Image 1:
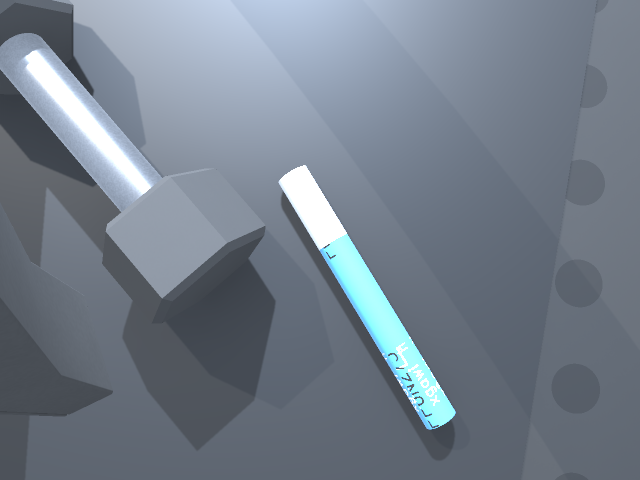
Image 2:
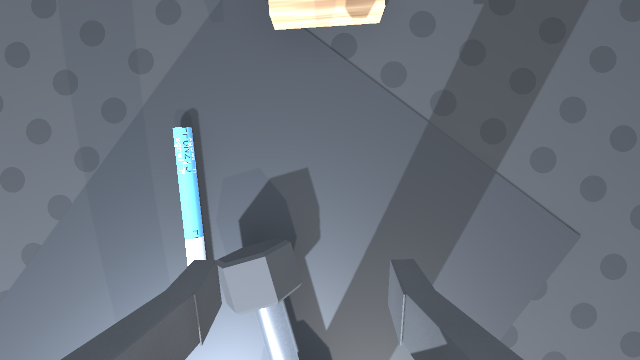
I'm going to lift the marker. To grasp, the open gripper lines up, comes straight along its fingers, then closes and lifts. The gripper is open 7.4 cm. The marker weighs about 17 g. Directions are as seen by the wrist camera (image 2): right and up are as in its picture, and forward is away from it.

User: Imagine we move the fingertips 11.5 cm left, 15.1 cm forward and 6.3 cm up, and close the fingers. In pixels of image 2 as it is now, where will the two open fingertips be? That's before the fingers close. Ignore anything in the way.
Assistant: (146, 160) and (226, 159)

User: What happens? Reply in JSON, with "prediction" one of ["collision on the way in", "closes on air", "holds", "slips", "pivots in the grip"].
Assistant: {"prediction": "holds"}

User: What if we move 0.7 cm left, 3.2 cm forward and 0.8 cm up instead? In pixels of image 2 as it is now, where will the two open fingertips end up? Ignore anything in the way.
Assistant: (226, 248) and (363, 248)

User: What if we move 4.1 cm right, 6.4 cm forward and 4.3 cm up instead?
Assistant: (315, 182) and (432, 181)

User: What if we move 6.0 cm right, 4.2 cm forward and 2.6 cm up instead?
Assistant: (347, 212) and (478, 211)

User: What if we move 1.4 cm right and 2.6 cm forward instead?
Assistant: (261, 266) and (404, 265)

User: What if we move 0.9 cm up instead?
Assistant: (219, 261) and (388, 261)

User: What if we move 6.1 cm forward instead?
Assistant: (250, 250) and (367, 250)

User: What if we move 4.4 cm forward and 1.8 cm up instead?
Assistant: (244, 226) and (372, 225)

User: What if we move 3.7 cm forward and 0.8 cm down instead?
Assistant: (240, 276) and (374, 275)
